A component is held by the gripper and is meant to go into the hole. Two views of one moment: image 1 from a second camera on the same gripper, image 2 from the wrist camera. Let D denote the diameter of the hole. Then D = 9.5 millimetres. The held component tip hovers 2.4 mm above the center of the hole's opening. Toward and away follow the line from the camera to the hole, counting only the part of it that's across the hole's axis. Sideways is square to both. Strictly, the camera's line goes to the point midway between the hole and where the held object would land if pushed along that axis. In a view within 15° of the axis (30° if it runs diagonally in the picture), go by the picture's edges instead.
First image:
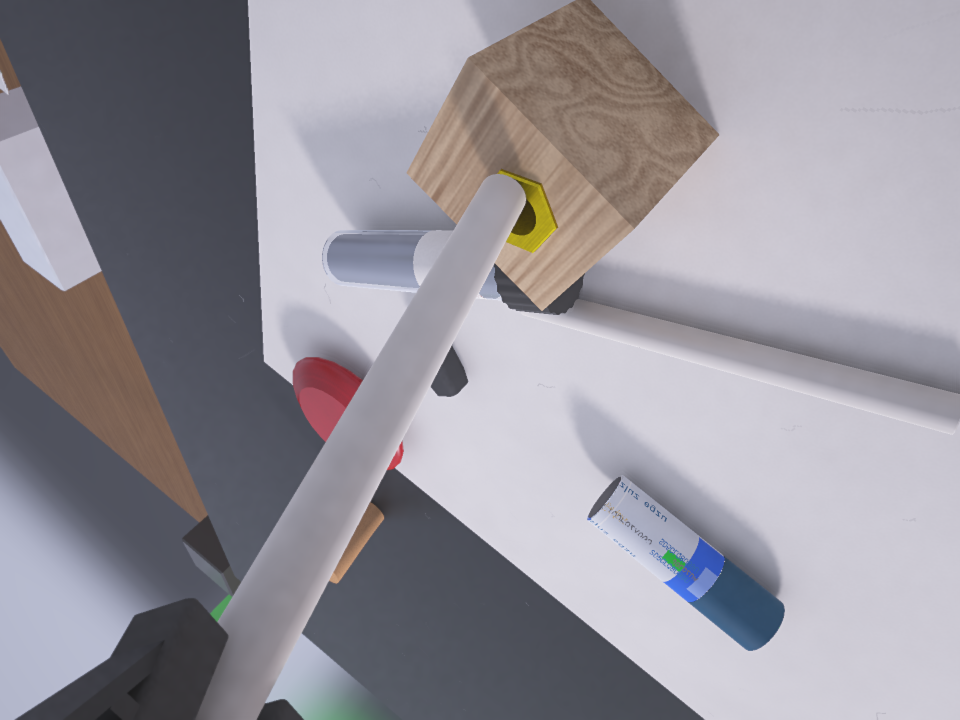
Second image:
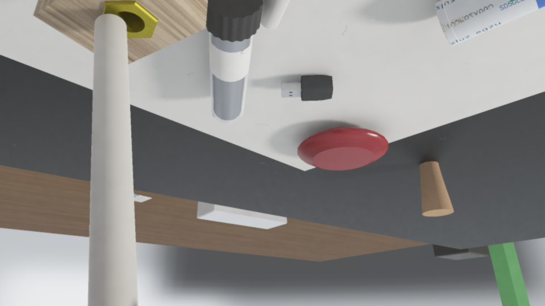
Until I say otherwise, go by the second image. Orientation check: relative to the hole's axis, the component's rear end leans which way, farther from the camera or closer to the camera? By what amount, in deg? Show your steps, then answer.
If it were straight, the component would be seen about 51° from end-on
It's seen about 39° from end-on
Its rear end leans 51 - 39 = 12° closer to the camera, so its tip points farther from the camera
Answer: closer, 12°
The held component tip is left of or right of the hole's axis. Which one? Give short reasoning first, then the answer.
Tip at x=110, y=26, hole at x=129, y=22
Gap along the axis ≈ 2.4 mm
Pushed straight in, it lands at x=112, y=20
Its miss has a component of 17.4 px left
Scale that way ≈ 3.48 px/mm
Offset = 17.4 / 3.48 = 5.0 mm
Answer: left
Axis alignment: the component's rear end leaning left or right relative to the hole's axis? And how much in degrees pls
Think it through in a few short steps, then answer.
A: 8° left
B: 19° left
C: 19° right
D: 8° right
Tip at x=110, y=26
50 mm back along its center line: x=112, y=159
If it were straight, that would be at x=78, y=175
The difference has a component of 29.0 px right
At about 4.34 px/mm, that's 29.0 / 4.34 = 6.7 mm
Its rear end leans asin(6.7 / 50) = 8° that way, so its tip points left
Answer: D
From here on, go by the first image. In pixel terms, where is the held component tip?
x=503, y=194
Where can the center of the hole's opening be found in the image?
x=515, y=214
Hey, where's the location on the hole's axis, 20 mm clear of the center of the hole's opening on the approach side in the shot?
x=457, y=263
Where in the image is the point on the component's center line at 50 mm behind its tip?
x=390, y=396
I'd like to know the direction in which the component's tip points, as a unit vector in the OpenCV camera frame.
[0.36, -0.75, 0.56]
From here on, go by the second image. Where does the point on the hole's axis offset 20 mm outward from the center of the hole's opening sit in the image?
x=119, y=74
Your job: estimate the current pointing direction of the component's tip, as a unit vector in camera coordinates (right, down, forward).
[-0.23, -0.82, 0.52]
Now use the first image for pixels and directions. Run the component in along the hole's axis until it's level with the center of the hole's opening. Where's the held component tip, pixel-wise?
x=509, y=189
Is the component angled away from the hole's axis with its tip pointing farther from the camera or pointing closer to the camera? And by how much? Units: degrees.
farther, 3°
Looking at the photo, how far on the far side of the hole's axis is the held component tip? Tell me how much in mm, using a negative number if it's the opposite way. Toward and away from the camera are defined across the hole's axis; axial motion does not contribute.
-2.7
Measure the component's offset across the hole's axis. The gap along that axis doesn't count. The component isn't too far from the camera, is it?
No, it isn't.
